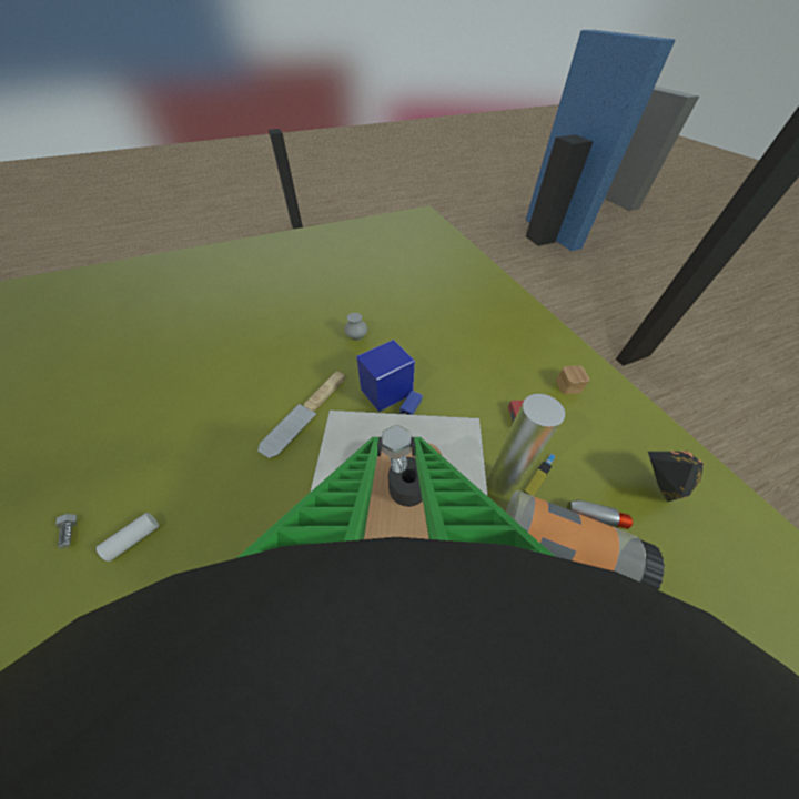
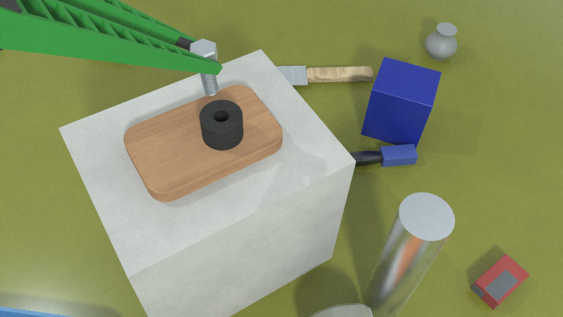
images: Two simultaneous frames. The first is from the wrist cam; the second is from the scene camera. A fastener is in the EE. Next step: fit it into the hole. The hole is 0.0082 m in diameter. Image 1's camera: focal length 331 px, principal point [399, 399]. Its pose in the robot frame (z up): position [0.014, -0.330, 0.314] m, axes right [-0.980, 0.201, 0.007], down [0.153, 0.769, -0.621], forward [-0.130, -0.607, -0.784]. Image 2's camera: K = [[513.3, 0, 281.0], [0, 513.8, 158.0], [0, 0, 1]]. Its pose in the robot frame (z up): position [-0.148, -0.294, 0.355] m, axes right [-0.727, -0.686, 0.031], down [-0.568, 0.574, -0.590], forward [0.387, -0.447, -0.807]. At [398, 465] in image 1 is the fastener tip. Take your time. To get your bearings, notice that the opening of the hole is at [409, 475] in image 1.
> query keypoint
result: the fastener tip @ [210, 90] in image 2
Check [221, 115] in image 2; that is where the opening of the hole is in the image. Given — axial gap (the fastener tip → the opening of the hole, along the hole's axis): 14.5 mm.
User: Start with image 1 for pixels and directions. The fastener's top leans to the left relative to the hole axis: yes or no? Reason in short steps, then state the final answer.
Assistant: Leading end at [398, 465]
20 mm back along its center line: [396, 446]
If it were straight, that would be at [399, 444]
The difference has a component of 2.1 px to the left
At about 2.22 px/mm, that's 2.1 / 2.22 = 0.9 mm
Its top leans asin(0.9 / 20) = 3° that way, so its leading end points to the right
Answer: yes

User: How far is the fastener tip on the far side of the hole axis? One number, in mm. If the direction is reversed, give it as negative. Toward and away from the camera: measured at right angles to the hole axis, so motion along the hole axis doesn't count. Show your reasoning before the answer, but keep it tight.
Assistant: Image 1: leading end at [398, 465], hole at [409, 475]
Image 2: leading end at [210, 90], hole at [221, 115]
Let g be the gap along the axis, d the offset away from image 1's camera, and s the offset to the right in image 1
s ≈ -5.5 mm
In image 1 it looks 4.4 mm out along the axis: 0.43 g + 0.9 d + 0.03 s = 4.4
In image 2 it looks 12.7 mm out along the axis: 0.66 g + 0.31 d - 0.69 s = 12.7
Solving: g = 14.3 mm, d = -1.8 mm
Answer: -1.8

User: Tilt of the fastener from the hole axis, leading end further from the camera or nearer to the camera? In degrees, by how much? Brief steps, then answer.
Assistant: Leading end at [398, 465]
20 mm back along its center line: [396, 446]
If it were straight, that would be at [399, 444]
The difference has a component of 2.0 px nearer to the camera
At about 1.93 px/mm, that's 2.0 / 1.93 = 1.0 mm
Its top leans asin(1.0 / 20) = 3° that way, so its leading end points further from the camera
Answer: further, 3°

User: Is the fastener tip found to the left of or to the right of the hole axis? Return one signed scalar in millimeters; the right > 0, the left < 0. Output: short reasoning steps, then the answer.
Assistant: Leading end at [398, 465], hole at [409, 475]
Gap along the axis ≈ 14.5 mm
Pushed straight in, it lands at [398, 478]
Its miss has a component of 10.2 px to the left
Scale that way ≈ 1.87 px/mm
Offset = 10.2 / 1.87 = 5.5 mm
Answer: -5.5

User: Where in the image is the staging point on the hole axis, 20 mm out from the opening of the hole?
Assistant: [410, 457]

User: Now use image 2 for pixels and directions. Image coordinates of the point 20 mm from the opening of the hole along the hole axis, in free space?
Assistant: [218, 88]

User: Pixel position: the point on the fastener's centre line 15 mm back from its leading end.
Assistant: [206, 68]

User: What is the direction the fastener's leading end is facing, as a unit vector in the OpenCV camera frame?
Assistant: [0.04, 0.60, 0.80]

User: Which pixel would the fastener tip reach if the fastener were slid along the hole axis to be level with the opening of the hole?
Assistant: [213, 109]

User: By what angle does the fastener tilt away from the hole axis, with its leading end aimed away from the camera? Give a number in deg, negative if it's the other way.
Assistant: -1

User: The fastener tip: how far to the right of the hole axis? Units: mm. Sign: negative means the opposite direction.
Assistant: -3.9

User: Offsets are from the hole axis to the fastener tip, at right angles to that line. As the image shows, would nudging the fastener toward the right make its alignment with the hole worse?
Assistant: No
